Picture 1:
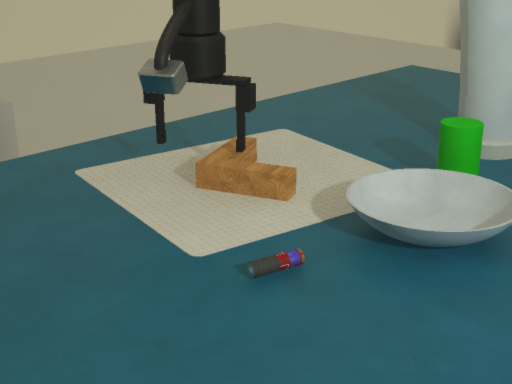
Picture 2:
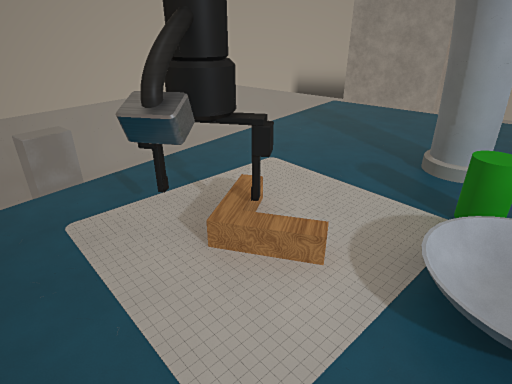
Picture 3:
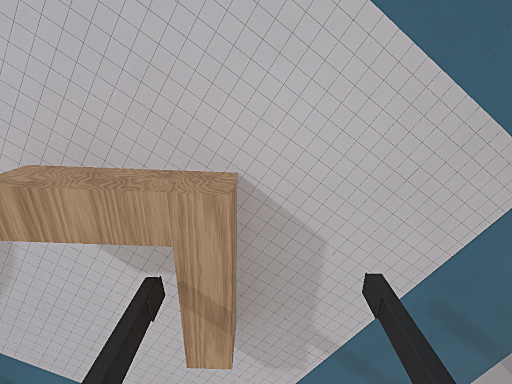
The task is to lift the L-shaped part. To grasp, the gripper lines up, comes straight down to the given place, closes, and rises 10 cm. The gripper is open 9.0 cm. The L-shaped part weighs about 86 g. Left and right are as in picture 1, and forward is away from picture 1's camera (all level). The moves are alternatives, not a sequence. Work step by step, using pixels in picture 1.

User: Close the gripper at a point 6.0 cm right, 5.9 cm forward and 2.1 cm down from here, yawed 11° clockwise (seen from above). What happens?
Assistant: Open fingertips: (222, 142) and (286, 154)
Their height above the table: 1.2 cm
Way in: clear.
Between the pads: nothing. They close 0.3 cm to the side of it.
Answer: The fingers miss it, and close on air.

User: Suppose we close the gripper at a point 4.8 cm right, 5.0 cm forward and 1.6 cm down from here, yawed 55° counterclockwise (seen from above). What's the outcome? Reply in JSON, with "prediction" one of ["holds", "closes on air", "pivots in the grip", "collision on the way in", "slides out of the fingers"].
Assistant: Open fingertips: (211, 153) and (273, 139)
Their height above the table: 1.8 cm
Way in: clear.
The fingers overlap it by 1.1 cm from their tips.
They meet a corner or a slope.
That's too steep for friction to hold.
Answer: {"prediction": "slides out of the fingers"}

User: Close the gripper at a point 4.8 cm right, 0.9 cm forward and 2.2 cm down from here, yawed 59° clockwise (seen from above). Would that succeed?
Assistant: Open fingertips: (236, 151) and (250, 175)
Their height above the table: 1.1 cm
Way in: a finger hits the L-shaped part at (235, 136).
Answer: No

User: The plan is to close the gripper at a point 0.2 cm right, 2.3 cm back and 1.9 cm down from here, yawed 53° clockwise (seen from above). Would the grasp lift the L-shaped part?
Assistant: Open fingertips: (192, 157) and (211, 182)
Their height above the table: 1.4 cm
Way in: clear.
The fingers overlap it by 1.5 cm from their tips.
They meet a corner or a slope.
That's too steep for friction to hold.
Answer: No

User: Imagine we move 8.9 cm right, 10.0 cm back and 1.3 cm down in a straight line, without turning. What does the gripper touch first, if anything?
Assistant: Path of the gripper's tip: (200, 146) to (281, 188)
Height above the table: 3.3 cm to 2.0 cm
After 4.3 cm, a finger hits the L-shaped part at (264, 163).
Answer: The L-shaped part

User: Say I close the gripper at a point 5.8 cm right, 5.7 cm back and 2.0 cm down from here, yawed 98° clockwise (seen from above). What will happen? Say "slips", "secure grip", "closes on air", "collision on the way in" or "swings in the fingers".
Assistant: Open fingertips: (231, 193) and (270, 167)
Their height above the table: 1.4 cm
Way in: clear.
The fingers overlap it by 1.5 cm from their tips.
Width at the pads: 2.6 cm
Once gripped, the pads press on it head-on.
Weight: about 86 g
Center of mass: (239, 169), 3.5 cm horizontally from the middle of where it's gripped
The pads can hold that.
Answer: secure grip

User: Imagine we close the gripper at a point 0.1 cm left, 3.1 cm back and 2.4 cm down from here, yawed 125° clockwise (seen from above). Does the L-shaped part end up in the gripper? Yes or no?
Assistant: Open fingertips: (163, 184) and (232, 168)
Their height above the table: 0.9 cm
Way in: a finger hits the L-shaped part at (229, 150).
Answer: No
